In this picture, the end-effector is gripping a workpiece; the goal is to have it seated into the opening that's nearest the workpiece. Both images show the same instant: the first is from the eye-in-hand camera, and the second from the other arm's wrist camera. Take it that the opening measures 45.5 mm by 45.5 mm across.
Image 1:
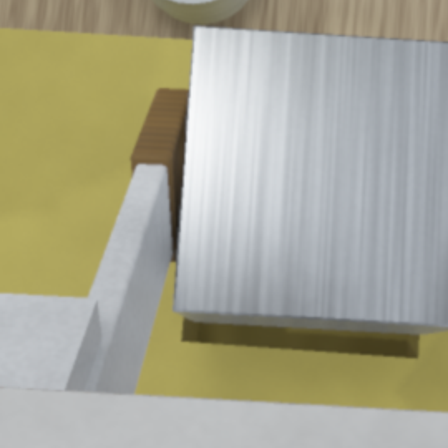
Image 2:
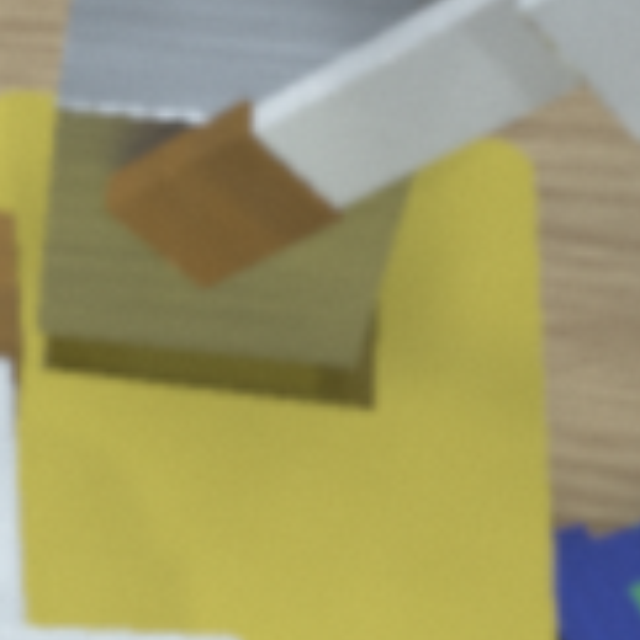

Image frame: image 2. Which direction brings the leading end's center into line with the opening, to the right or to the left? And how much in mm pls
right, 2.9 mm

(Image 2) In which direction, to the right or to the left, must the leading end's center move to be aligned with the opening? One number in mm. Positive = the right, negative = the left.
+2.9
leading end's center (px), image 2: (200, 237)

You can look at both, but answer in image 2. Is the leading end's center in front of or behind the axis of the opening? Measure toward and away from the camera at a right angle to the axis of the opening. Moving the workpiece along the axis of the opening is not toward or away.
behind

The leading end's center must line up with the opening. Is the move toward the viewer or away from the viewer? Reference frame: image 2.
toward
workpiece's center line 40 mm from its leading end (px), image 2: (243, 11)
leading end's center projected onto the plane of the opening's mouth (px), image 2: (197, 254)
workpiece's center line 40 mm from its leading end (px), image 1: (328, 175)

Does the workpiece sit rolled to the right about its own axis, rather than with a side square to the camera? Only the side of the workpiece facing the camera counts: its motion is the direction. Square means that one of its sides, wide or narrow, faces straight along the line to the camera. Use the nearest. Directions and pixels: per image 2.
yes
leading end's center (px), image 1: (314, 215)
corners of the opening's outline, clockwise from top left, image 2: (75, 132), (380, 164), (375, 411), (40, 369)

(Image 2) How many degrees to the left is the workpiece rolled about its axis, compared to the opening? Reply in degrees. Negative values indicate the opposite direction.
-1

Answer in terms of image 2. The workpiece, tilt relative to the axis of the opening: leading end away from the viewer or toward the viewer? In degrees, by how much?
toward, 3 degrees
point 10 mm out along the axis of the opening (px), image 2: (226, 216)
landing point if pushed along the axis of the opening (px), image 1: (314, 218)
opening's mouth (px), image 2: (216, 263)
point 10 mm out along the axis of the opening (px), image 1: (307, 225)
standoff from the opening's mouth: 3.8 mm
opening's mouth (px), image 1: (307, 232)
